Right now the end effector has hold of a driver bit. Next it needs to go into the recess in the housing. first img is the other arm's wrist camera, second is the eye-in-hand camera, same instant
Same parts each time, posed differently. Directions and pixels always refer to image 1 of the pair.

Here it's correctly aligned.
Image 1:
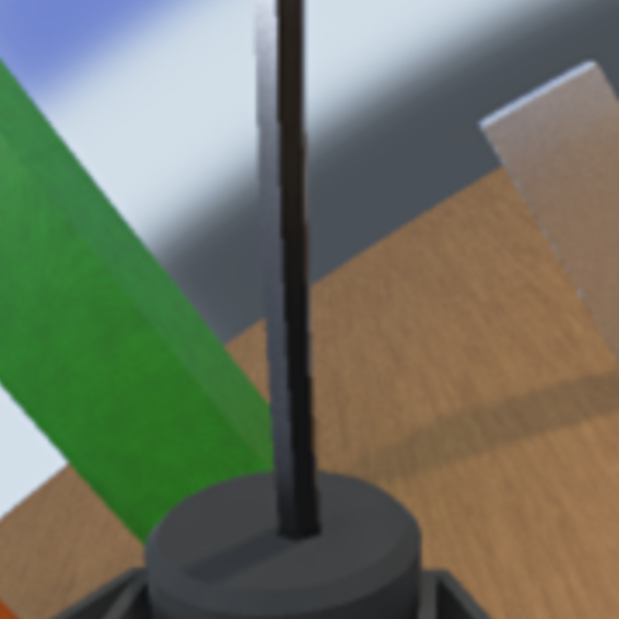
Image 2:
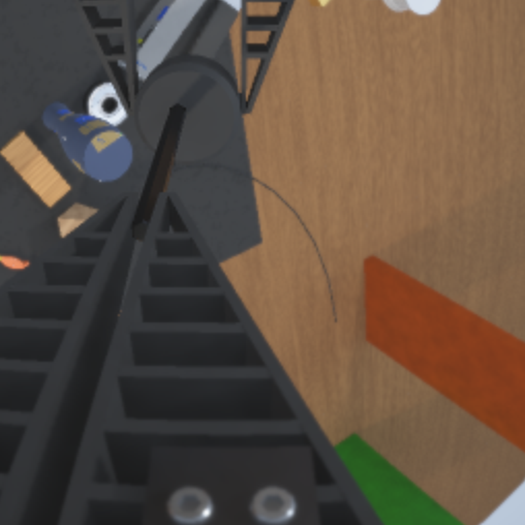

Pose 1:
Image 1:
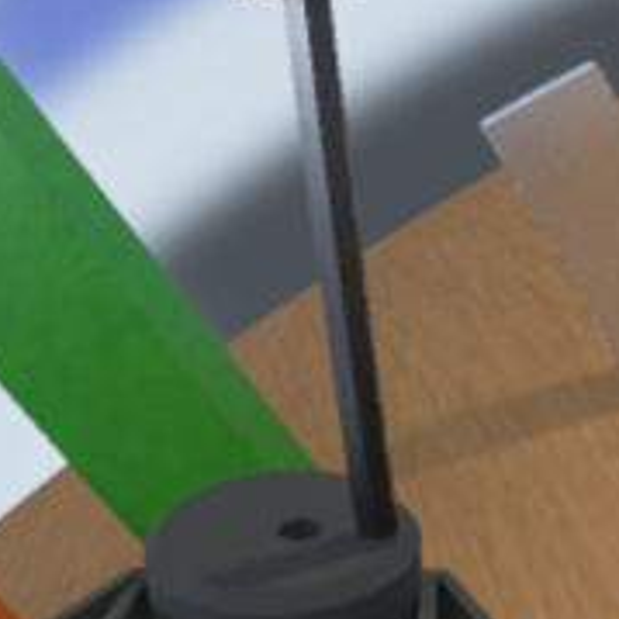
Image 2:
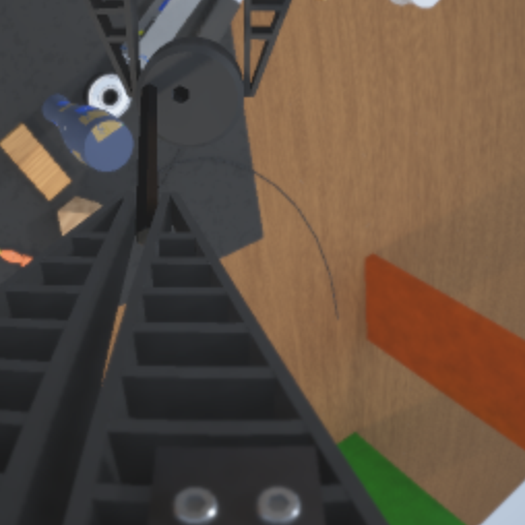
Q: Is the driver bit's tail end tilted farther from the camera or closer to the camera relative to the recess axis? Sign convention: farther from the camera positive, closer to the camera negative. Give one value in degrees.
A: 8
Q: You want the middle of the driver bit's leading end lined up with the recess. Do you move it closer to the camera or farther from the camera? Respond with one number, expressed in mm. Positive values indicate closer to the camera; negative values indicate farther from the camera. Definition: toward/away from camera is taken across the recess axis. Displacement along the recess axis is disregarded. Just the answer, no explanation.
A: -2.8
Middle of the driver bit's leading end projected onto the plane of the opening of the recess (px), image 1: [379, 536]
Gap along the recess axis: 0.6 mm

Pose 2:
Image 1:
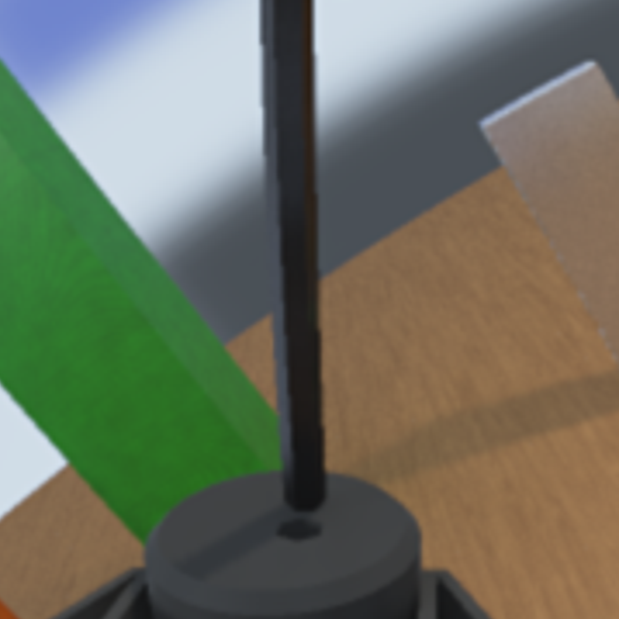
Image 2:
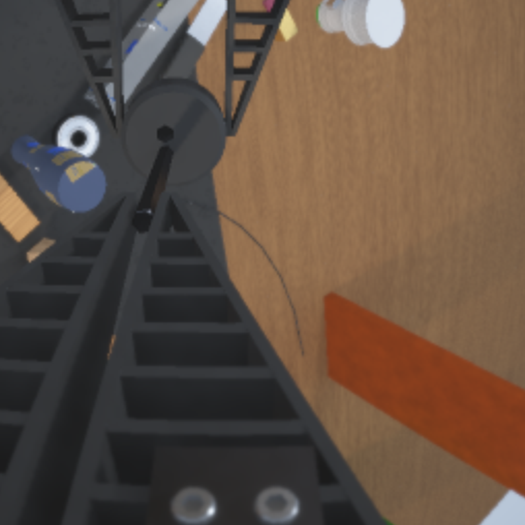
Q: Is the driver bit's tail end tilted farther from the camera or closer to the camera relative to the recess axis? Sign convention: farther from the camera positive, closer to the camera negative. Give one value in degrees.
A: -8
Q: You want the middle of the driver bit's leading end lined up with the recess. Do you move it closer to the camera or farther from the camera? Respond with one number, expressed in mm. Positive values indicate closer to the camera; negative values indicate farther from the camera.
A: 6.8
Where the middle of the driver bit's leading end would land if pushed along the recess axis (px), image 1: [306, 505]
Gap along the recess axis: 0.5 mm

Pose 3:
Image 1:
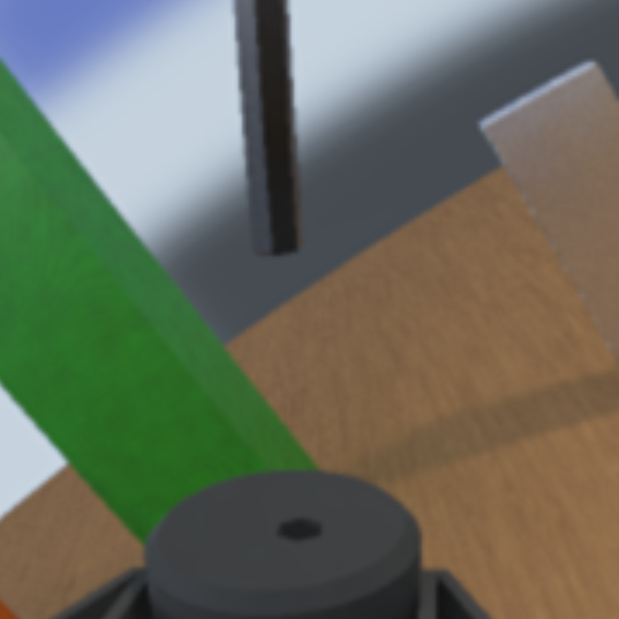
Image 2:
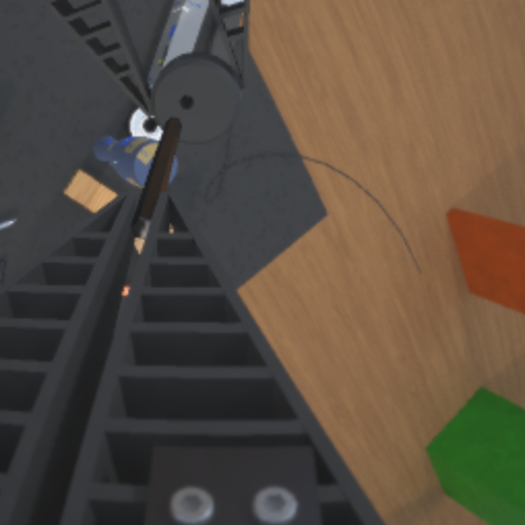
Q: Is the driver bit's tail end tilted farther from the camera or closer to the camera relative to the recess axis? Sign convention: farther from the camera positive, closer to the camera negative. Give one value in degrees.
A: -2
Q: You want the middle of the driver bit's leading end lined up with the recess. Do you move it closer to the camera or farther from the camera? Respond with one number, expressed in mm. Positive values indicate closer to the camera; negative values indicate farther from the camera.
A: -3.9
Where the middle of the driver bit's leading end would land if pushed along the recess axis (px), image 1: [295, 544]
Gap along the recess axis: 37.8 mm

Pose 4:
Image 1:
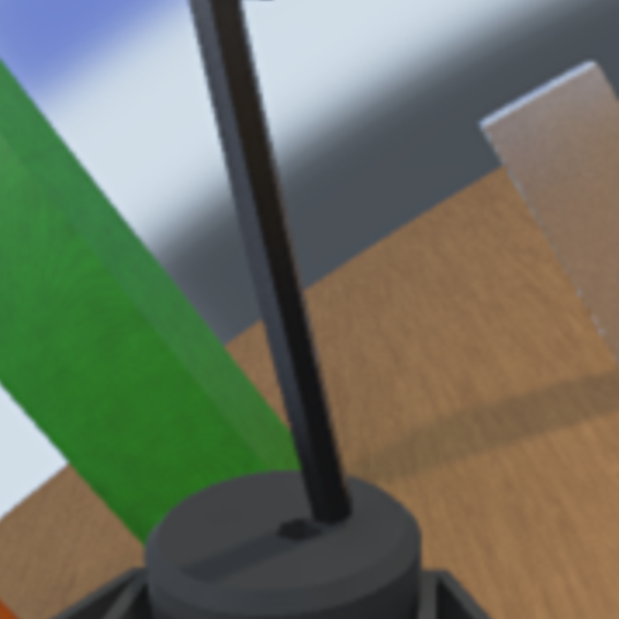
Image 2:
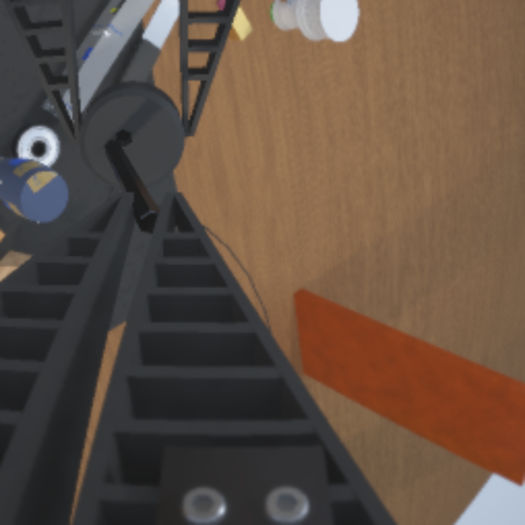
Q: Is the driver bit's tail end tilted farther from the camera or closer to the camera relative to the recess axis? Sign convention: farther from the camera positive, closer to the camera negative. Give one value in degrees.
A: -3
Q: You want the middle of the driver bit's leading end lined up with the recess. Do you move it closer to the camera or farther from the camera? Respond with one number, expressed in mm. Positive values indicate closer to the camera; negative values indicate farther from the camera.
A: 2.3
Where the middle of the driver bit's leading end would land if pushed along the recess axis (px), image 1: [334, 519]
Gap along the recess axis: 0.6 mm
